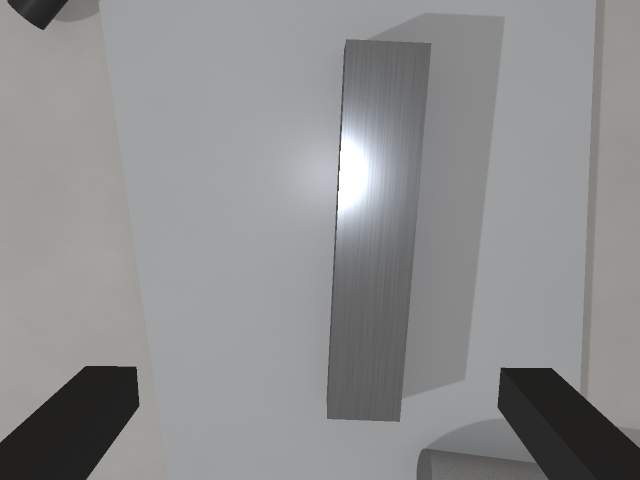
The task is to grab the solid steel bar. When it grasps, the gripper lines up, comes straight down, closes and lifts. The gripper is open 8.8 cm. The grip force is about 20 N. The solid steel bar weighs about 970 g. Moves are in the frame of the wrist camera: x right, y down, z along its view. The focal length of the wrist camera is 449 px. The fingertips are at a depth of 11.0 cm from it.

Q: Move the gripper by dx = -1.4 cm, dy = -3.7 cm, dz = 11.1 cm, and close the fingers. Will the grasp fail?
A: Yes.
